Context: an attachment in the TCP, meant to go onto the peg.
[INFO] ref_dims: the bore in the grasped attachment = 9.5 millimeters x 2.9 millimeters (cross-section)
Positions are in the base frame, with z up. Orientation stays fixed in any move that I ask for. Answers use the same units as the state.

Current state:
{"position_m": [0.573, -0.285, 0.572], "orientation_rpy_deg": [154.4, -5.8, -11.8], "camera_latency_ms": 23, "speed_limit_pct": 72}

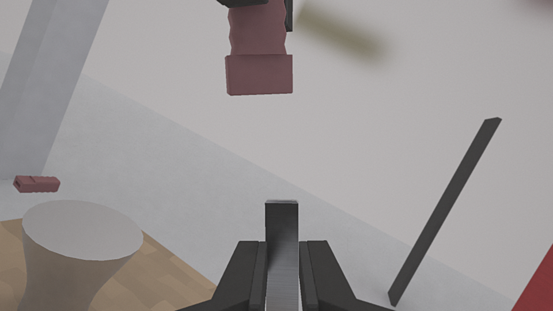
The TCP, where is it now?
[0.573, -0.285, 0.572]
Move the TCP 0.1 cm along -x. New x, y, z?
[0.572, -0.285, 0.572]
